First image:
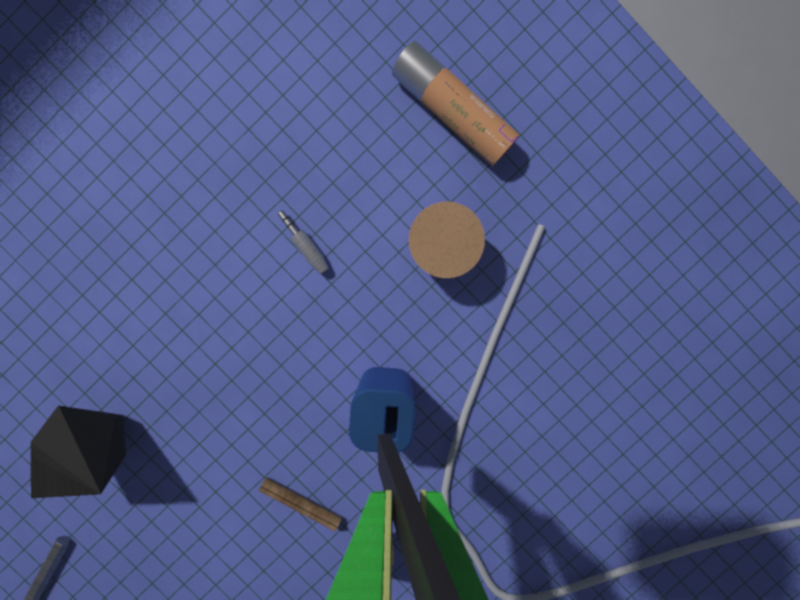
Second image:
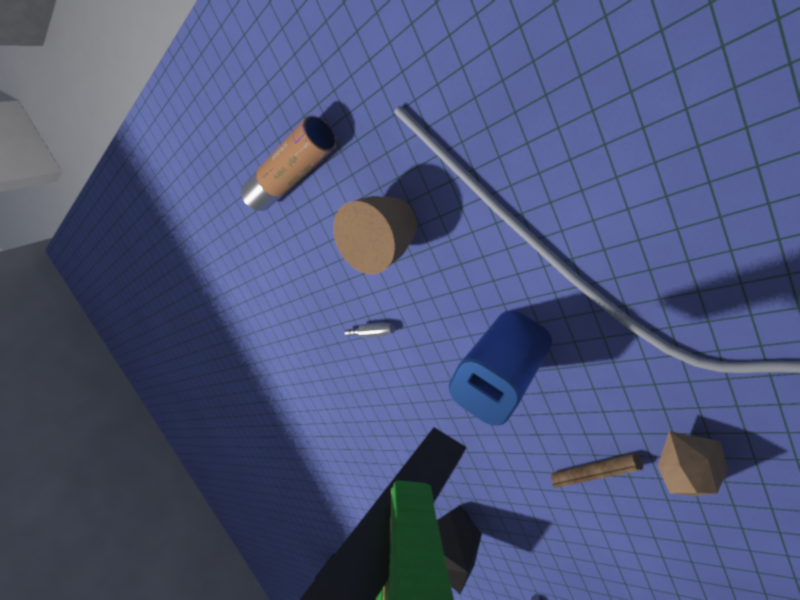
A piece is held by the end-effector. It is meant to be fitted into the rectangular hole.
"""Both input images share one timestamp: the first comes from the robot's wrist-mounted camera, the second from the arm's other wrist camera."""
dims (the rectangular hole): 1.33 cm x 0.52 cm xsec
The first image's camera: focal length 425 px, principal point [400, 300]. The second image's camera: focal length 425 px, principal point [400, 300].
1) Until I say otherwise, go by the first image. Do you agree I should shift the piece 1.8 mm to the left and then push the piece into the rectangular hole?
Not yet. That move goes the wrong way. Swing the piece's back end 11° to the left, pivoting on its tip. Turn it 5° clockwise, as seen from its back end. Shift the piece 1.8 mm to the right. Then slide it straight in.
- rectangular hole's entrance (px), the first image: [391, 423]
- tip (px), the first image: [384, 451]
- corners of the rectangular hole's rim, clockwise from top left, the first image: [386, 406], [398, 407], [396, 439], [383, 438]
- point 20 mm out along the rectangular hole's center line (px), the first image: [389, 442]
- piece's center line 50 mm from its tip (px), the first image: [417, 547]
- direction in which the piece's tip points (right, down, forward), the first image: [-0.19, -0.08, 0.98]
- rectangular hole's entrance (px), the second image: [485, 388]
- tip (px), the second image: [447, 441]
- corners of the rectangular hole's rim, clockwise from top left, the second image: [473, 373], [503, 393], [498, 402], [468, 382]
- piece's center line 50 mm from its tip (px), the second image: [368, 557]
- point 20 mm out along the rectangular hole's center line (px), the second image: [463, 420]
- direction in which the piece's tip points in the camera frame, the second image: [0.47, -0.27, 0.84]
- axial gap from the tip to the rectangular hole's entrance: 29.9 mm
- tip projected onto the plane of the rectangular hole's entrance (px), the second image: [483, 390]
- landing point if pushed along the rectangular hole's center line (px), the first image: [387, 421]
